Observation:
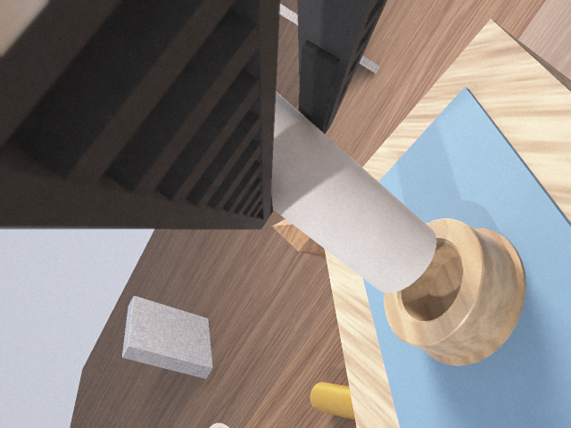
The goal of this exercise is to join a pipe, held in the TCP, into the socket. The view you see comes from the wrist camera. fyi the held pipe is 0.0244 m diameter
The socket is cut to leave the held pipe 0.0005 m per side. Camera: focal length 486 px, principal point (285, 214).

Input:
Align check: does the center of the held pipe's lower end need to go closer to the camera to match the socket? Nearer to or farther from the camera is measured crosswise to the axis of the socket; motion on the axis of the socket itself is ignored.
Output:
Yes
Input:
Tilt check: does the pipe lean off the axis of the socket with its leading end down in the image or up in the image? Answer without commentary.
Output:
Down
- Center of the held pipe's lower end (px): (402, 257)
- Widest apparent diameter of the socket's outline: 82 px
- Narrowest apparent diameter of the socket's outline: 57 px
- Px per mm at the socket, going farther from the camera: 2.2
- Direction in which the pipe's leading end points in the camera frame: [0.74, 0.57, 0.35]
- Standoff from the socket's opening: 10.6 mm
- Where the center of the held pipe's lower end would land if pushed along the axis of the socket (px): (428, 269)
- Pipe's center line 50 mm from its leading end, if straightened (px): (259, 194)
